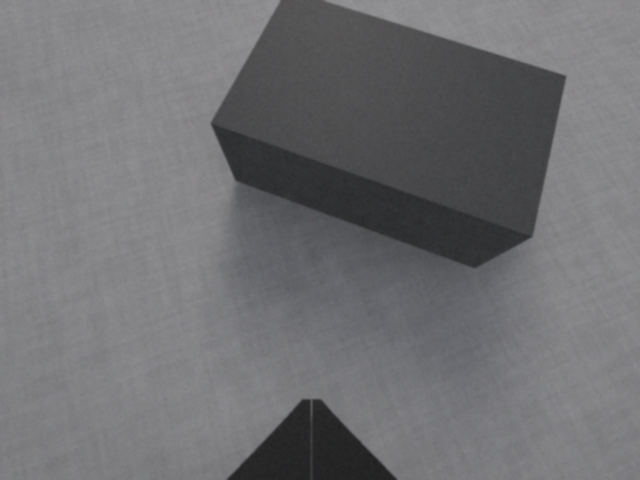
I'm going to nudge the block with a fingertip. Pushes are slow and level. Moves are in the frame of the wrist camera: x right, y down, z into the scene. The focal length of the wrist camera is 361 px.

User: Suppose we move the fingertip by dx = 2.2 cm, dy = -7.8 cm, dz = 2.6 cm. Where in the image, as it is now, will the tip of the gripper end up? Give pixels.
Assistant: (370, 175)

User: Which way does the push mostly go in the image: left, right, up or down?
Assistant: up

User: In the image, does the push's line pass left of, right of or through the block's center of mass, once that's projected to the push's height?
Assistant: Through it

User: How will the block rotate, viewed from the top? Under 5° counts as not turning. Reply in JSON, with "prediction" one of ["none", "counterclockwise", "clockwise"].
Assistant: {"prediction": "none"}
